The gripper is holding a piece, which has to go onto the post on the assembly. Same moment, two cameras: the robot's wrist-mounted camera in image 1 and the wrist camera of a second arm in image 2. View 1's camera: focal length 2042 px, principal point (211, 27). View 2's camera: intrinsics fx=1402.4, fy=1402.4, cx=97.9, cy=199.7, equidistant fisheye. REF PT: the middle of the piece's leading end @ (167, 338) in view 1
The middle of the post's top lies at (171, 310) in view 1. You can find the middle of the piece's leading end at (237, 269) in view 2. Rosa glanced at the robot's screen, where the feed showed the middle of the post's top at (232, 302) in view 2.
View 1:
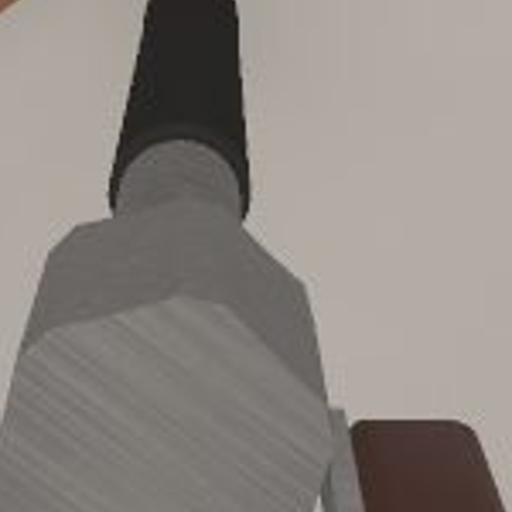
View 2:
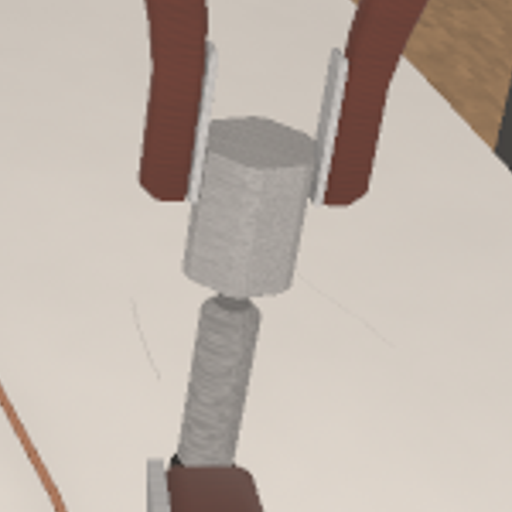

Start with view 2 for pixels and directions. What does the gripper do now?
It's lined up and straight, so guide it straight on.
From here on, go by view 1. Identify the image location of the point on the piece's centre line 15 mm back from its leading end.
(160, 429)
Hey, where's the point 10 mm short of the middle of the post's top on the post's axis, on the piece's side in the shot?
(168, 363)
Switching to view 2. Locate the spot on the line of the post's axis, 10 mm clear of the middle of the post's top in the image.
(243, 241)
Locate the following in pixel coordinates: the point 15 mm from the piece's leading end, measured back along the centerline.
(253, 175)
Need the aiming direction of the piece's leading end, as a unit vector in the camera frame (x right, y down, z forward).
[-0.10, 0.88, 0.47]
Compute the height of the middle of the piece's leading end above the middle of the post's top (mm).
5.5 mm
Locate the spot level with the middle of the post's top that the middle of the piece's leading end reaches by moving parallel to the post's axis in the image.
(231, 302)
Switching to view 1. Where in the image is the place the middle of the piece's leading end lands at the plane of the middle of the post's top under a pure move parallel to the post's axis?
(169, 310)
